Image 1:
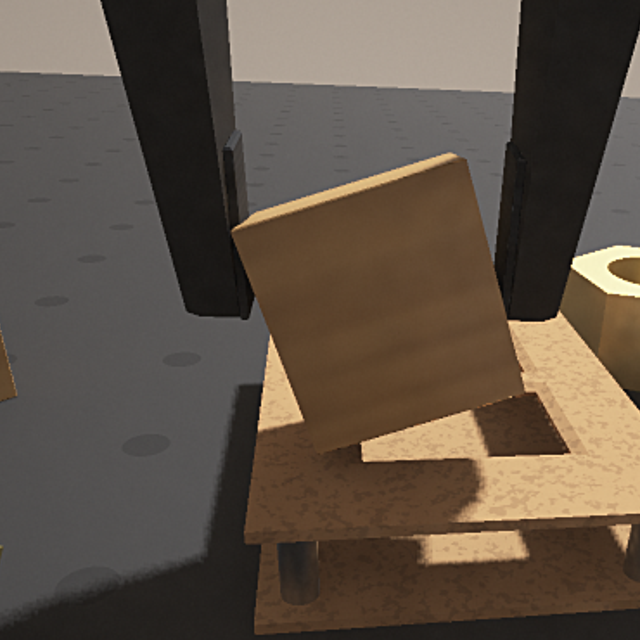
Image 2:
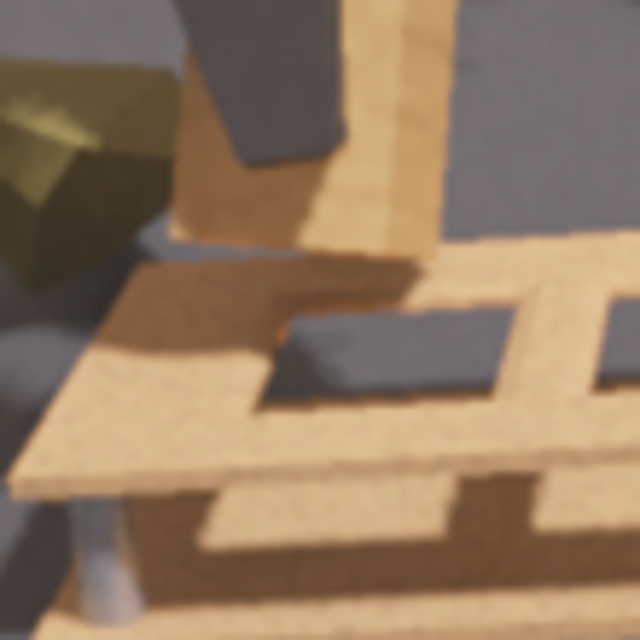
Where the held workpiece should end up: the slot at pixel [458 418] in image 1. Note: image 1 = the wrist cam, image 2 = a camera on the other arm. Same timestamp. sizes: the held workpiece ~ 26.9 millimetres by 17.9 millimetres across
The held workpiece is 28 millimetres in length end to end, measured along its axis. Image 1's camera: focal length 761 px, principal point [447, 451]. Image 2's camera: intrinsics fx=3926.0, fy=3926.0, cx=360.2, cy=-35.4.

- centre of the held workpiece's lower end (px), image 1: [417, 400]
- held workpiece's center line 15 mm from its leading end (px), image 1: [383, 293]
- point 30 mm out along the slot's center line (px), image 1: [470, 210]
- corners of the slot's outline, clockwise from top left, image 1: [355, 391], [536, 387], [572, 449], [362, 456]
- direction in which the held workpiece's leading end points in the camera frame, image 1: [0.27, 0.87, 0.40]
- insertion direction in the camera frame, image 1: [-0.05, 0.86, 0.50]
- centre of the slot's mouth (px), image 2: [387, 344]
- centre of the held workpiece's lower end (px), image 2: [307, 250]
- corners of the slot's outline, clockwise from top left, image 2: [291, 300], [521, 285], [491, 393], [241, 408]
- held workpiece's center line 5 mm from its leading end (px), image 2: [312, 191]
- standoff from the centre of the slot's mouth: 7 mm
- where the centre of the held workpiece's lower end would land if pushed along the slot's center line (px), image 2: [315, 324]
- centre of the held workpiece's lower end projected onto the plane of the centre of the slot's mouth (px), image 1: [416, 443]
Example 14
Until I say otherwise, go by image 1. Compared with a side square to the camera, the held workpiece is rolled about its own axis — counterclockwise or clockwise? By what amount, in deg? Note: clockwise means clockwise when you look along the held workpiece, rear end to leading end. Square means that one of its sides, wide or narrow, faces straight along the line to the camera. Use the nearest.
3.0° clockwise
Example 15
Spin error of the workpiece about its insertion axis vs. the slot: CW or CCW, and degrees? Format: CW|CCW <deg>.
CW 2.8
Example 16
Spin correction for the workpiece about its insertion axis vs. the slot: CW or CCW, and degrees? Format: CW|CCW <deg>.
CCW 2.8
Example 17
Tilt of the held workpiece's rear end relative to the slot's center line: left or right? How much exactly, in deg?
18.5° left
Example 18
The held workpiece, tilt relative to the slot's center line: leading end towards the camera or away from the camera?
towards
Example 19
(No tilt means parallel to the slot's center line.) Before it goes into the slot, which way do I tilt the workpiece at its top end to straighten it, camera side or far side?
Camera side
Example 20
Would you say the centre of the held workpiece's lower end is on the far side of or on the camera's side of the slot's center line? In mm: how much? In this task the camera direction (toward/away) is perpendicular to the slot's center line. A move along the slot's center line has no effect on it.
8 mm to the camera's side
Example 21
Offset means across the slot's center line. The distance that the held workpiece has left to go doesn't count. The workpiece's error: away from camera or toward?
Toward the camera.
